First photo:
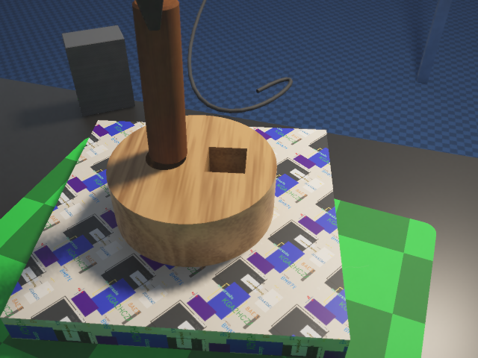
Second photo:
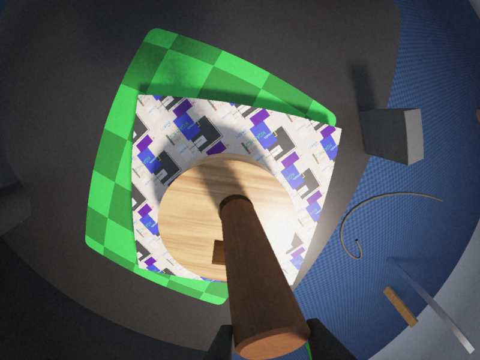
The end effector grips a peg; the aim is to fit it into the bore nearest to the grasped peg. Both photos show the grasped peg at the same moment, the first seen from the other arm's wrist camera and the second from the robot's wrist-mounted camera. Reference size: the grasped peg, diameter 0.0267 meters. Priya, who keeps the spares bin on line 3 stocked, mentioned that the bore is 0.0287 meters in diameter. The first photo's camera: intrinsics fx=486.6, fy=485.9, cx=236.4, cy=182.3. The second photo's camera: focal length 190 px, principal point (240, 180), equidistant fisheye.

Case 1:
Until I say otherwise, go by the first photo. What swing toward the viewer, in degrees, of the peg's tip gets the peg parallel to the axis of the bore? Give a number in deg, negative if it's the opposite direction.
-4

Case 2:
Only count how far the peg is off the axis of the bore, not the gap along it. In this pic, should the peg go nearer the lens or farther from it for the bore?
Nearer

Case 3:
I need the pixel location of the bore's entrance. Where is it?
(166, 156)

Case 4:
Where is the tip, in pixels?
(168, 154)

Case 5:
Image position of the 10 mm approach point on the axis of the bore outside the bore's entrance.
(164, 145)

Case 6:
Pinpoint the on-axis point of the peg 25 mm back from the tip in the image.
(165, 123)

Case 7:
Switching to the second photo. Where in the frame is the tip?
(238, 214)

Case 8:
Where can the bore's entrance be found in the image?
(236, 211)

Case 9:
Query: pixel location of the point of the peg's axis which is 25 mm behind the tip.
(242, 230)

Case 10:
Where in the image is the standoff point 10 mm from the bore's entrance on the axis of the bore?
(236, 217)

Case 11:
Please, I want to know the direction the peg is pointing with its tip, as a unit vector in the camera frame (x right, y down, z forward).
[-0.13, -0.29, 0.95]

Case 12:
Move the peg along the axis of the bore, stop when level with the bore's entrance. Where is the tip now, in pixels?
(237, 213)

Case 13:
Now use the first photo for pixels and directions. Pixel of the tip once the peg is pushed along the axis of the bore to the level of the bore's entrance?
(168, 155)

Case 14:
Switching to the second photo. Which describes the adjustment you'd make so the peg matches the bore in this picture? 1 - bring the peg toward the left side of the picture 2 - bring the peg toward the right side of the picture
1

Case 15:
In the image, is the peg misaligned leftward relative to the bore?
No
